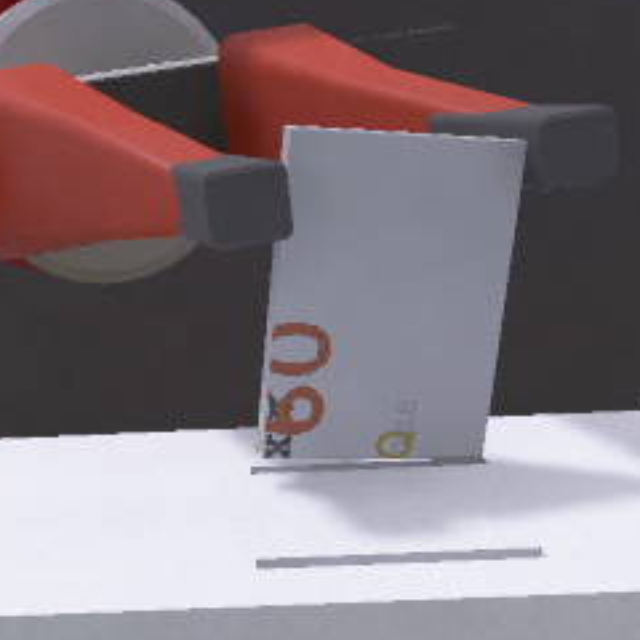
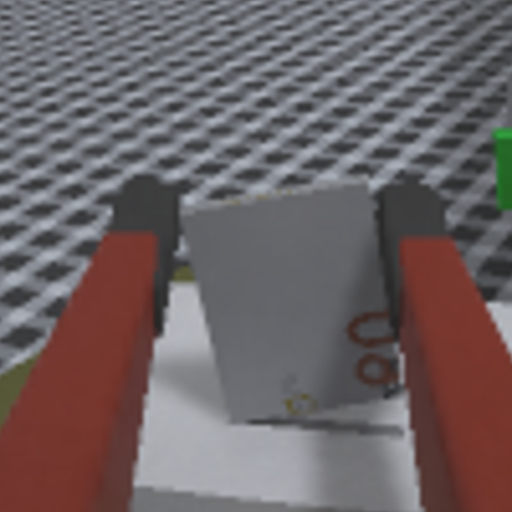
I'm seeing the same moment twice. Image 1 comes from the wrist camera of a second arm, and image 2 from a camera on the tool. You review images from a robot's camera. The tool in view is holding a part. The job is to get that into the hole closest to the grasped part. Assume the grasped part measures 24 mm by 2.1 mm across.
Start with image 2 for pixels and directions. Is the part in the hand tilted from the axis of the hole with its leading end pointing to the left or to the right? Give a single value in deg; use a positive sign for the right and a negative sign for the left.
6.7
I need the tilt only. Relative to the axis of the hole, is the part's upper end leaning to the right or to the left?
Left
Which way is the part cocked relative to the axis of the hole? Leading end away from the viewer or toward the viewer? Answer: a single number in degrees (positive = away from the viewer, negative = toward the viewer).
-1.5
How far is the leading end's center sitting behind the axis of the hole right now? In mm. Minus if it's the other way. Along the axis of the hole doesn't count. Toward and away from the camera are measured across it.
1.8
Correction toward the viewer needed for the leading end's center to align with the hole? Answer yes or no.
Yes
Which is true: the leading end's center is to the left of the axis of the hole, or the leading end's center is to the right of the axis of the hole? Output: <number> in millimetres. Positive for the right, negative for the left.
0.4
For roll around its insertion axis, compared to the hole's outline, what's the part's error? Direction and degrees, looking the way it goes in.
Counterclockwise 14.9°
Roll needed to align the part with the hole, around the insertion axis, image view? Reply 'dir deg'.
cw 14.9
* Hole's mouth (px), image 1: (368, 465)
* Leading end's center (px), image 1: (370, 456)
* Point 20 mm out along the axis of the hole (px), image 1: (366, 273)
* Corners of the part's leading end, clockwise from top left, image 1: (255, 453), (473, 453), (482, 458), (261, 459)
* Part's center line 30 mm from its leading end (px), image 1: (405, 154)
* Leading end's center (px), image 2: (317, 407)
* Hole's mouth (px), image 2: (316, 424)
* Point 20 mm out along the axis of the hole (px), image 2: (306, 295)
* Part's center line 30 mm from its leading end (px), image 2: (275, 207)
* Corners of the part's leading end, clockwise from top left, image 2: (232, 417), (403, 389), (405, 397), (231, 425)
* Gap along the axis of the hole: 1.6 mm
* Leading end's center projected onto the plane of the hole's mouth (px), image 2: (318, 417)
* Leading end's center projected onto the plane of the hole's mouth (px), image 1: (370, 470)
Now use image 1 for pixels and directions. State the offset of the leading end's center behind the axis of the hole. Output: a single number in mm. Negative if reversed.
-1.9
